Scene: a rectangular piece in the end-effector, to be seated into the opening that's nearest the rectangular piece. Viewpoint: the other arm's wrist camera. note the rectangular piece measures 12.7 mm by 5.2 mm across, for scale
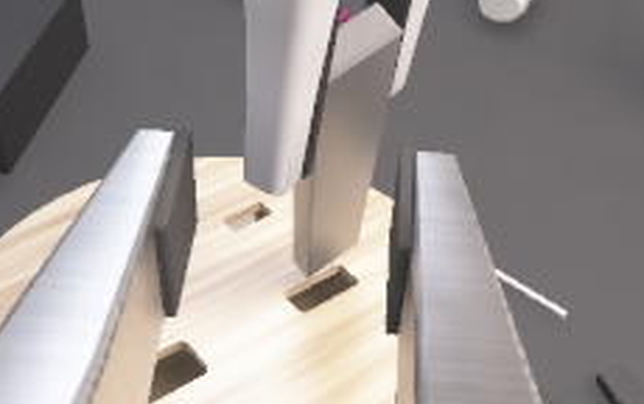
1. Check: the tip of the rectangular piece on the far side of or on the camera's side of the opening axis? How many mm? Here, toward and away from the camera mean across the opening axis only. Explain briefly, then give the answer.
Lower end at (325, 251), opening at (321, 287)
Gap along the axis ≈ 5.2 mm
Pushed straight in, it lands at (325, 270)
Its miss has a component of 17.4 px away from the camera
Scale that way ≈ 3.59 px/mm
Offset = 17.4 / 3.59 = 4.8 mm
Final answer: Far side, 4.8 mm
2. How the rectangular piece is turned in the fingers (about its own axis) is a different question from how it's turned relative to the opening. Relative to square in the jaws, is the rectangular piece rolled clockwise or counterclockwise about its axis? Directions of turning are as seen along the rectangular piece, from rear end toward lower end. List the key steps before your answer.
Across its lower end, its midline runs from (301, 268) to (349, 235)
Square in the fingers, that would run from (308, 275) to (342, 228)
So it's rolled about 19° clockwise
Final answer: Clockwise
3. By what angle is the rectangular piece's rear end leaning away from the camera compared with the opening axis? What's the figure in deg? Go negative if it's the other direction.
-29
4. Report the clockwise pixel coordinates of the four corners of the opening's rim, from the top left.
(281, 293), (339, 262), (361, 282), (302, 314)
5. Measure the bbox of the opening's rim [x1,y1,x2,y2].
[281, 262, 361, 314]
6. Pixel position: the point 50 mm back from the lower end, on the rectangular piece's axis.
(336, 151)
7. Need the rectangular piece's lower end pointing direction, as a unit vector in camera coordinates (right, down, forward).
[-0.02, 0.31, 0.95]
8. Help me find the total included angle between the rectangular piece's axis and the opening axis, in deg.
29°
